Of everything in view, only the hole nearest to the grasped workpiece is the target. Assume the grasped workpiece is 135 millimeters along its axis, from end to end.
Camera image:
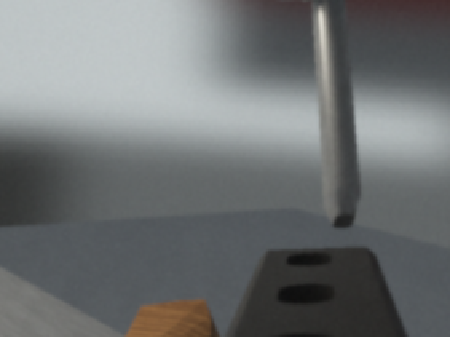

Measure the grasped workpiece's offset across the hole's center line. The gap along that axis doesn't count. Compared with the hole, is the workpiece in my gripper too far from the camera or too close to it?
It's too far from the camera.
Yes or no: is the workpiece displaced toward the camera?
No
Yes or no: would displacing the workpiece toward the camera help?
Yes
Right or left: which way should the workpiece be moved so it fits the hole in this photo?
left
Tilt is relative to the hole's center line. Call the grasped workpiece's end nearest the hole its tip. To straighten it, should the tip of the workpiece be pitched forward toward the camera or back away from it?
The tip should be pitched back away from the camera.
